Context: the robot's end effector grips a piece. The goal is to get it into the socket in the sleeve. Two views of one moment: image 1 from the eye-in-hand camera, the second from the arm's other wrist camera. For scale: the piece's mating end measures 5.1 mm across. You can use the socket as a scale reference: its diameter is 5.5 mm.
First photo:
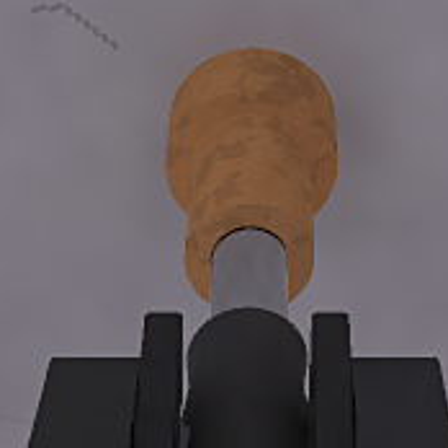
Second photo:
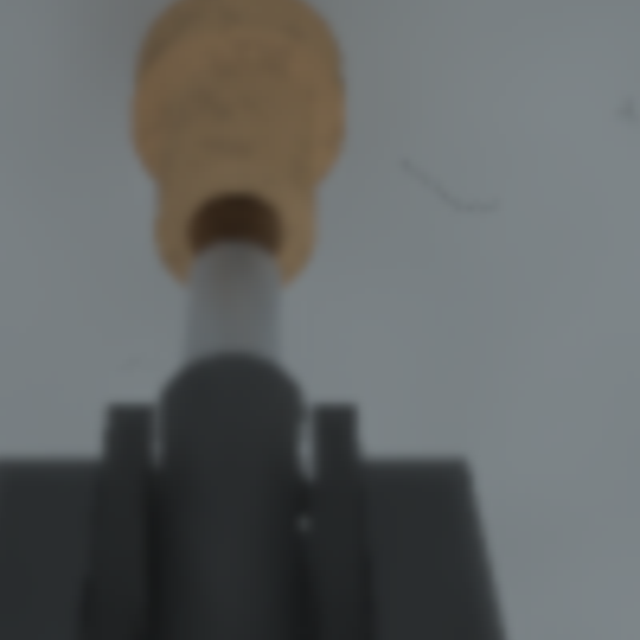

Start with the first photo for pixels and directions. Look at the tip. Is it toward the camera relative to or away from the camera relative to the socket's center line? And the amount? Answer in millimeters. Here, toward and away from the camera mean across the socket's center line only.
Toward, 1 mm

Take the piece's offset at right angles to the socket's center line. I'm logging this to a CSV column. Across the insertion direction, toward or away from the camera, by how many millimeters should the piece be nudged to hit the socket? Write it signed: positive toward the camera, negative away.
-1

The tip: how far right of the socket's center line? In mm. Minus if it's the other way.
0

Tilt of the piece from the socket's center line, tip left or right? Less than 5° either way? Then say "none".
none

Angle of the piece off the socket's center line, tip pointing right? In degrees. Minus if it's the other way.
0.1

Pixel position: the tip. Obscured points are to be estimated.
(249, 261)

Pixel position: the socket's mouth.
(249, 260)

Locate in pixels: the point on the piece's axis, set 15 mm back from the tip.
(246, 395)

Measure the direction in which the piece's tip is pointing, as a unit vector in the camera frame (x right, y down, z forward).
[-0.08, -0.32, 0.95]

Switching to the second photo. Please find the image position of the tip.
(234, 279)

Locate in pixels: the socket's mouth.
(236, 233)

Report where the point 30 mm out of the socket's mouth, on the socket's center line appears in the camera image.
(226, 607)

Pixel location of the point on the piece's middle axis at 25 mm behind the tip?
(226, 610)

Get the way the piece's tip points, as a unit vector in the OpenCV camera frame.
[-0.07, -0.40, 0.91]

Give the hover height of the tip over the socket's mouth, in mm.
2 mm

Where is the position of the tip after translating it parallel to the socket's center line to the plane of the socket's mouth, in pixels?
(235, 256)

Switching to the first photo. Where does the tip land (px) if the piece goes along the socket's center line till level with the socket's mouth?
(250, 241)

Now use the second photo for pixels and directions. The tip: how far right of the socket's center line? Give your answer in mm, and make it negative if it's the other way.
0
